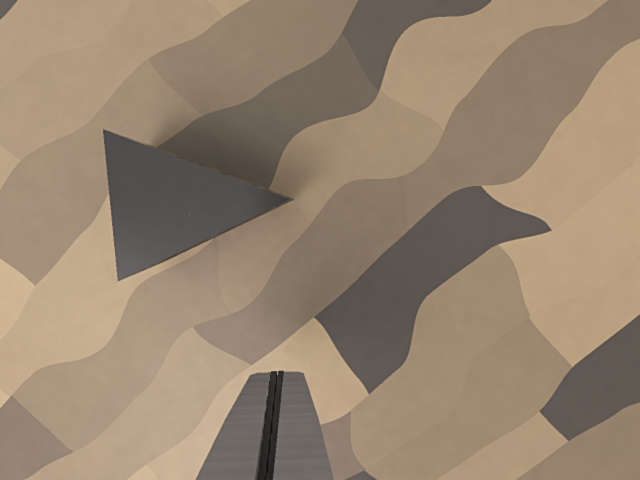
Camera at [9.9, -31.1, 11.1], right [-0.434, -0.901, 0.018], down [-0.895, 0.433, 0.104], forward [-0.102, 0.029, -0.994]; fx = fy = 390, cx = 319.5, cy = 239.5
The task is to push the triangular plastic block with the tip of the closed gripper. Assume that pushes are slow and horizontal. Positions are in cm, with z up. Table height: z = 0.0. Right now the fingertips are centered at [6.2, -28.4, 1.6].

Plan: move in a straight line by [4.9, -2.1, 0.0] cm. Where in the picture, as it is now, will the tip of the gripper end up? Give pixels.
[264, 165]

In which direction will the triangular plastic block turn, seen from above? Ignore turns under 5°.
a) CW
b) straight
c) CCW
c

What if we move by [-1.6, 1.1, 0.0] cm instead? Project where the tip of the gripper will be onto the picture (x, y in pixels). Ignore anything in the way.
[266, 453]

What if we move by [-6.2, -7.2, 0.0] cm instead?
[626, 466]
